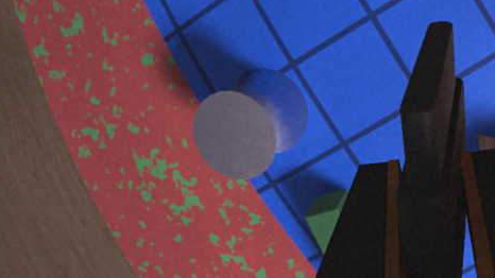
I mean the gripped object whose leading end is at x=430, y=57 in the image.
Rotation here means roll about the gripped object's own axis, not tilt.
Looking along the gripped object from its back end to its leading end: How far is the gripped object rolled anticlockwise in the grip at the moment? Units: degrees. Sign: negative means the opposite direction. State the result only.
8
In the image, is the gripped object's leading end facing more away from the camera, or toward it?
toward
